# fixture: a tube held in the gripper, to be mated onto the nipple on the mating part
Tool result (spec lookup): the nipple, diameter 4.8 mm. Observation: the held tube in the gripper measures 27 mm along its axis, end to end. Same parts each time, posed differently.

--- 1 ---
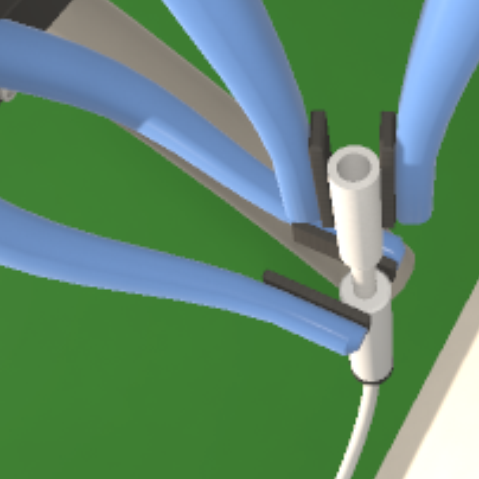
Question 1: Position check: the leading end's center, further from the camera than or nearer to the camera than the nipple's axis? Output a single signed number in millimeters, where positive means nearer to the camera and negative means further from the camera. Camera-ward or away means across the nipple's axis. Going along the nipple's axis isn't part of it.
0.0
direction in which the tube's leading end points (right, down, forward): [0.03, 0.47, 0.88]

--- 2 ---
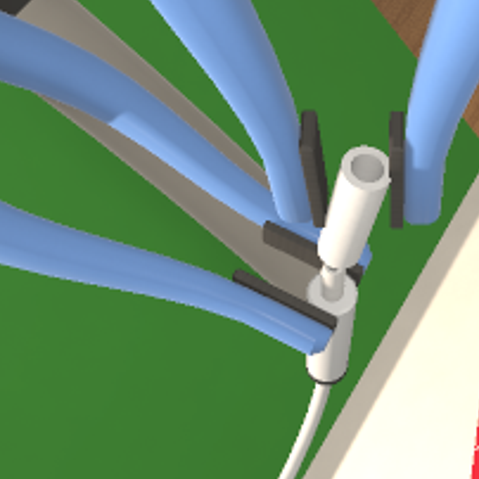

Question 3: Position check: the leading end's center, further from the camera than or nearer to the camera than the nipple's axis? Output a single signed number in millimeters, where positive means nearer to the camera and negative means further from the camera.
+1.6
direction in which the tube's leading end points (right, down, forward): [-0.20, 0.47, 0.86]

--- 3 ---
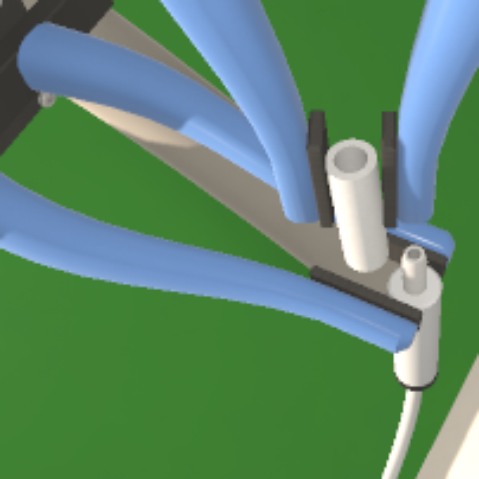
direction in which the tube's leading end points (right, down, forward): [0.08, 0.54, 0.84]

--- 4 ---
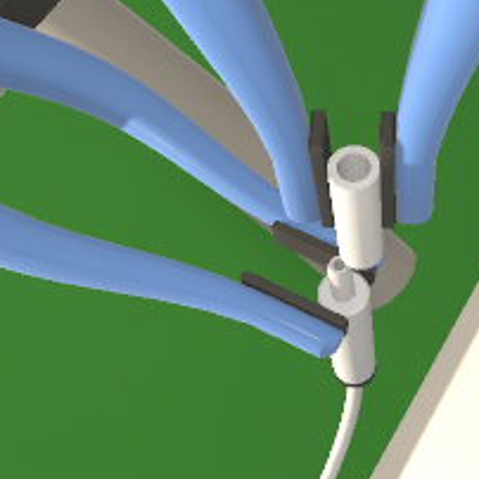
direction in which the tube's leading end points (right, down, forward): [0.03, 0.47, 0.88]

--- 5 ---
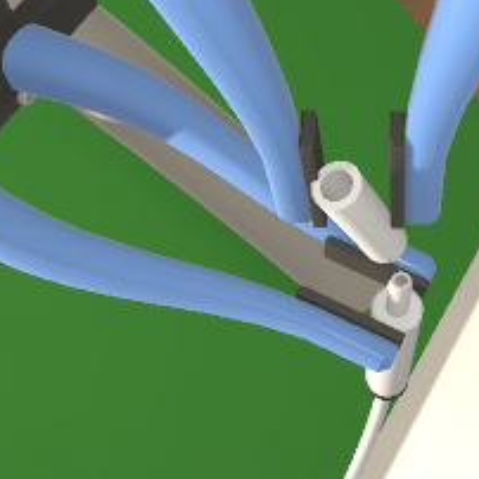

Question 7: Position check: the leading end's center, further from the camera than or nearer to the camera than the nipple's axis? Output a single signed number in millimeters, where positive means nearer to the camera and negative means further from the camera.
-3.3
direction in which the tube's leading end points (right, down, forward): [0.29, 0.32, 0.90]

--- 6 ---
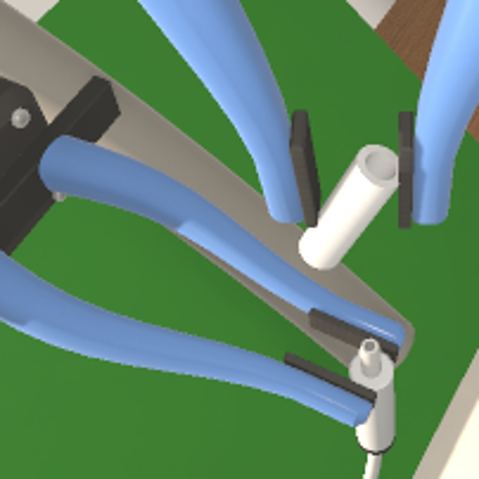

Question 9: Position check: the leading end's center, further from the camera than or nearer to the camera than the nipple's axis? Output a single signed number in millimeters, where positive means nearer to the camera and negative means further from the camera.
-1.9
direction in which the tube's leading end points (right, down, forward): [-0.40, 0.49, 0.77]

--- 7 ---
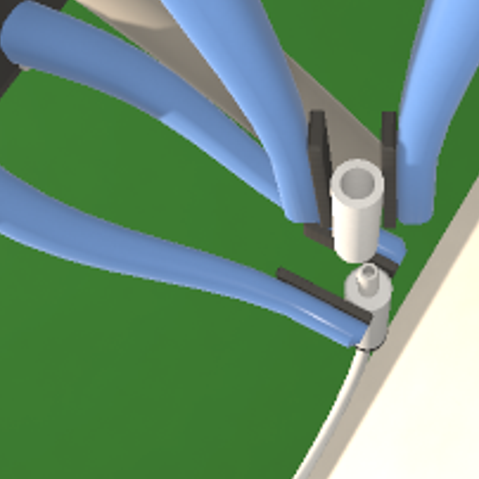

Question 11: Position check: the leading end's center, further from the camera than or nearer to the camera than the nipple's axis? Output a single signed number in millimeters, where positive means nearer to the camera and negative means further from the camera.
+0.4
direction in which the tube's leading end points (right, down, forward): [-0.03, 0.33, 0.94]

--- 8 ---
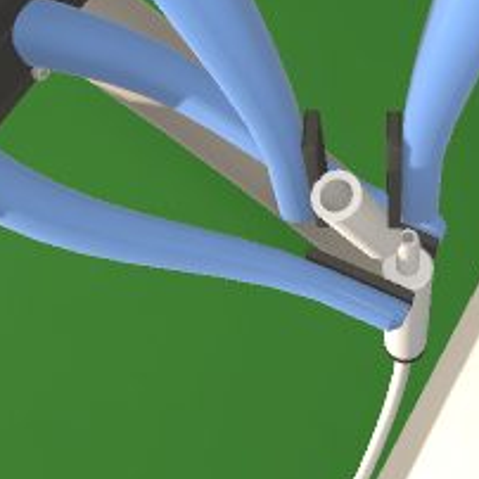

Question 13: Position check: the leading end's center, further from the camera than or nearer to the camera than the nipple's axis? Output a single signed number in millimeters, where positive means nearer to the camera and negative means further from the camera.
+1.7
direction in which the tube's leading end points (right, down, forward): [0.26, 0.23, 0.94]
